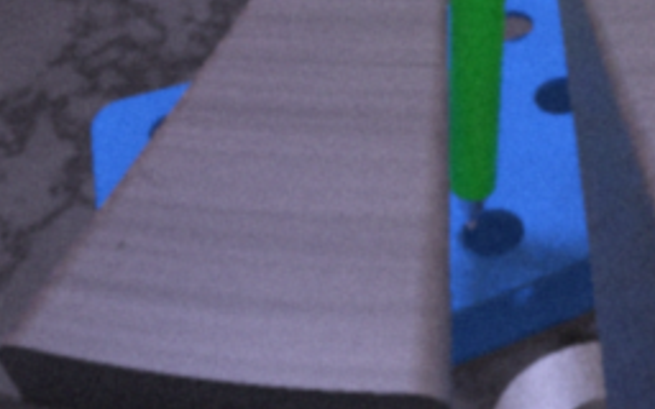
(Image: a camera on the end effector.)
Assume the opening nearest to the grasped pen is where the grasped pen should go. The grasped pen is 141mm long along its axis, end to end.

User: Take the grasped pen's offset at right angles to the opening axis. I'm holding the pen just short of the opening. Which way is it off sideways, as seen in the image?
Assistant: Left.

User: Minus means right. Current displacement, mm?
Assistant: 4 mm

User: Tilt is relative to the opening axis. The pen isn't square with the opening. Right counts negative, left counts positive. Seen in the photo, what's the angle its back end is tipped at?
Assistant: -8°

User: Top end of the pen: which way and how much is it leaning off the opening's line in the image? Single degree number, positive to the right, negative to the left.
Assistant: 8°

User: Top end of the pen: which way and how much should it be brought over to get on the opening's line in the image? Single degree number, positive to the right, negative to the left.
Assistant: -8°
